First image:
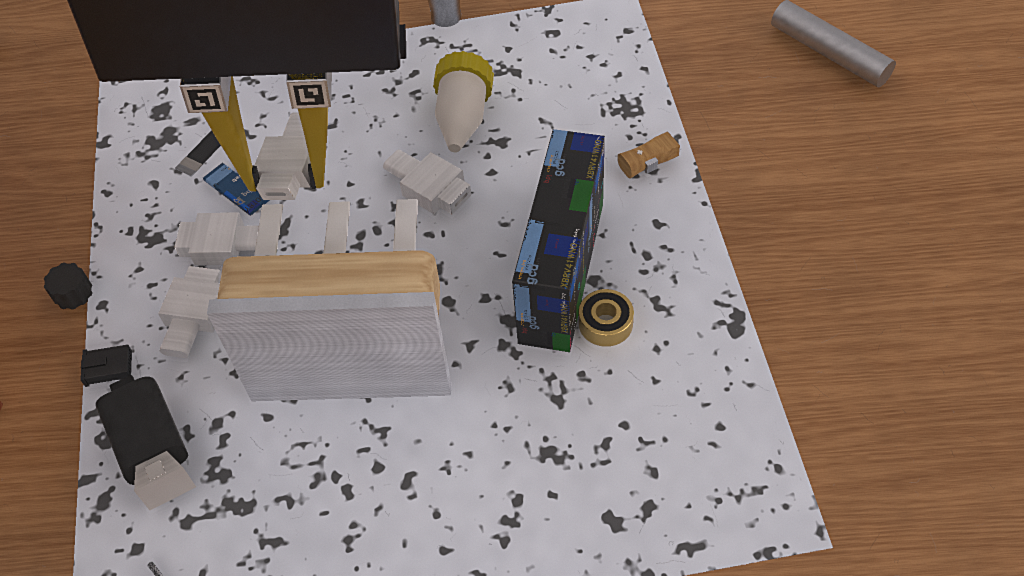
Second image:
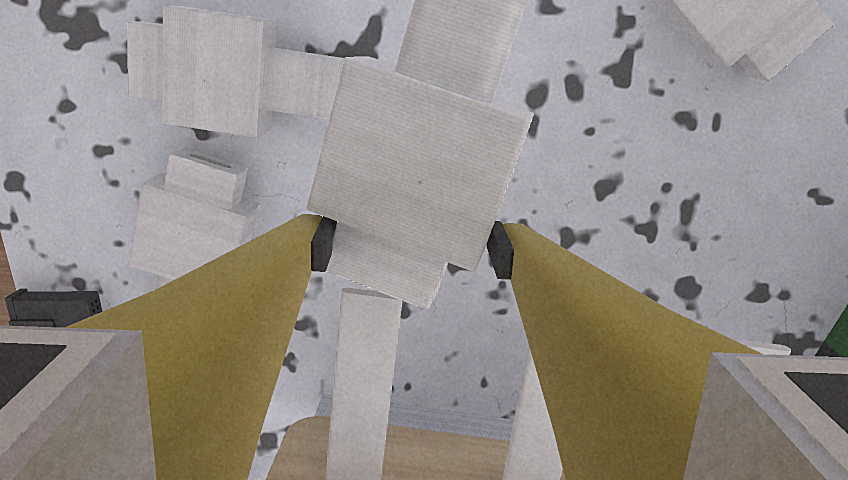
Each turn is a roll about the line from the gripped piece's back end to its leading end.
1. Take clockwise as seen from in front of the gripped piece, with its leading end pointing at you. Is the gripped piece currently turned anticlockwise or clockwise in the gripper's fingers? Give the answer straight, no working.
Anticlockwise

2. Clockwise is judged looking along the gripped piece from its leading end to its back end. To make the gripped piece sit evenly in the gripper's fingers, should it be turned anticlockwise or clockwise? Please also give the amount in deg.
13.4° clockwise
